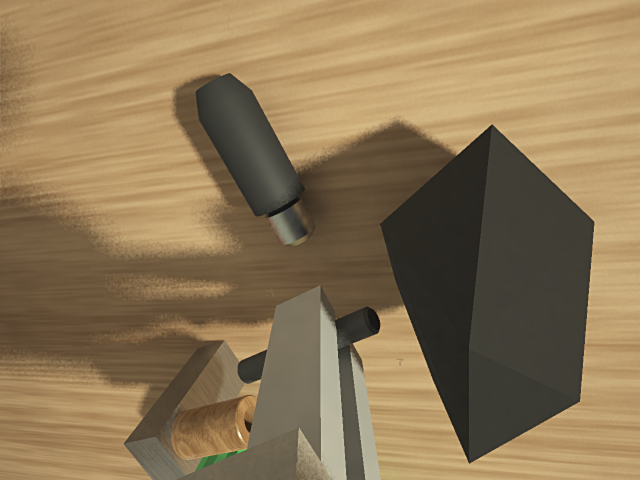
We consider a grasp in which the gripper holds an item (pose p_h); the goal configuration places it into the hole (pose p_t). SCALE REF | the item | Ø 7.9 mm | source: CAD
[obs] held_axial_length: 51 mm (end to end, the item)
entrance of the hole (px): [252, 420]
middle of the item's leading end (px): [244, 372]
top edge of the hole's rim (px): [250, 406]
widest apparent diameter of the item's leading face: 19 px
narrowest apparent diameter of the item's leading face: 13 px
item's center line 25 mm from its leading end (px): [302, 348]
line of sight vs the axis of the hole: 52°

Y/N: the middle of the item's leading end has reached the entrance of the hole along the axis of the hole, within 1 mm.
yes
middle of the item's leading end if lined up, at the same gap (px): [254, 420]
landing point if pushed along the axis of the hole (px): [243, 372]
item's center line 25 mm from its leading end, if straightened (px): [309, 354]

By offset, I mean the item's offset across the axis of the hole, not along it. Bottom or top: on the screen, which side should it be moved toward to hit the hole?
bottom

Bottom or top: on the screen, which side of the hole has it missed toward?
top

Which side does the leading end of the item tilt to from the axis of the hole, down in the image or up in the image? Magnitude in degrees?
5° down

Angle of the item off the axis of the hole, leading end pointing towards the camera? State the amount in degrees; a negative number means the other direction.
-6

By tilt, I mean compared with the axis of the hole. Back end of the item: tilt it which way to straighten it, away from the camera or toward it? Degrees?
Away from the camera, 6°
